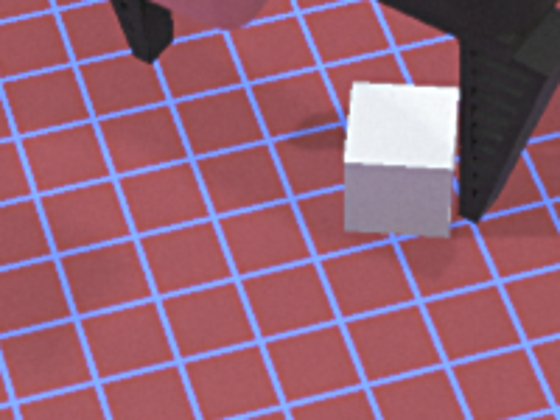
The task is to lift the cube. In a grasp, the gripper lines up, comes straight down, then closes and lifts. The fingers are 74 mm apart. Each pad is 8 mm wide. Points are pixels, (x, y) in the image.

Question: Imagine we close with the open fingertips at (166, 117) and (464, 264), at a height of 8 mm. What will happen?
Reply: A finger catches its edge, and pushes it aside.
